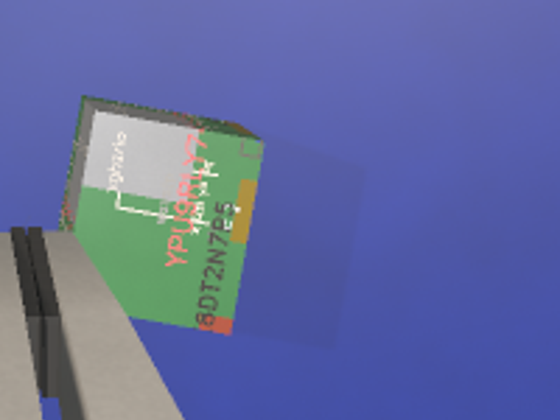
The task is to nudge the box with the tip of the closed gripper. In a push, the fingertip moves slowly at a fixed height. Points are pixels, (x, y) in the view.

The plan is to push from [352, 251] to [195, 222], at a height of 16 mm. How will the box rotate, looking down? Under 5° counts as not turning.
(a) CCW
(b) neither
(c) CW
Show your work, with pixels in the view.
In the view, it goes mostly left.
The center of mass is at [152, 209]. Projected to the push's height, it's at [155, 212].
The push's line passes through the center of mass.
Pushing left, through the center of mass, slides it with almost no turn.
Answer: b
